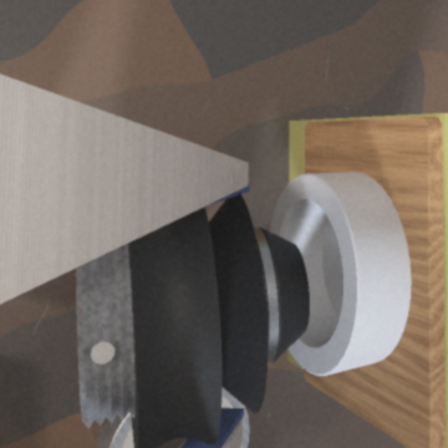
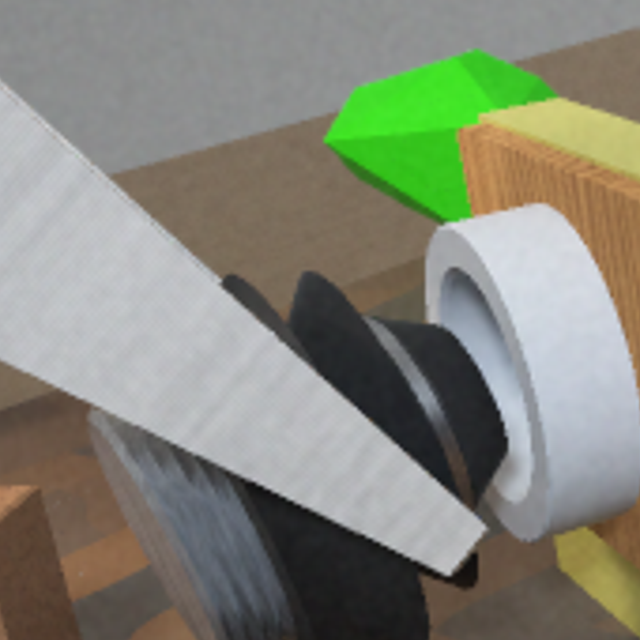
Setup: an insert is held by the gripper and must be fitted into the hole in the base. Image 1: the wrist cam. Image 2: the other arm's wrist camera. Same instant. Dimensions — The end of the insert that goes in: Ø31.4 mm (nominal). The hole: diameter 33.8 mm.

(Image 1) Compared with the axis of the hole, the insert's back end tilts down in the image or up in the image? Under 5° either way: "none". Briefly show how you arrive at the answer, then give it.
Tip at (296, 287)
30 mm back along its center line: (166, 310)
If it were straight, that would be at (171, 307)
The difference has a component of 2.8 px down in the image
At about 4.74 px/mm, that's 2.8 / 4.74 = 0.6 mm
Its back end leans asin(0.6 / 30) = 1° that way, so its tip points up in the image
Answer: none
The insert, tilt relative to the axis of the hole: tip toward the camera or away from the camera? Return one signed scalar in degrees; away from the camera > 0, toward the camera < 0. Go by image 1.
-11
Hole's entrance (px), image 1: (307, 271)
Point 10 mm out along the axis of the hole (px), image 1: (269, 277)
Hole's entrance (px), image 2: (483, 386)
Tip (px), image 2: (469, 391)
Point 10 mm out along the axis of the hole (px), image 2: (417, 404)
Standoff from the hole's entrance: 3.2 mm
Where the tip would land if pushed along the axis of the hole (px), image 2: (490, 386)
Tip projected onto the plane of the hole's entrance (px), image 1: (308, 285)
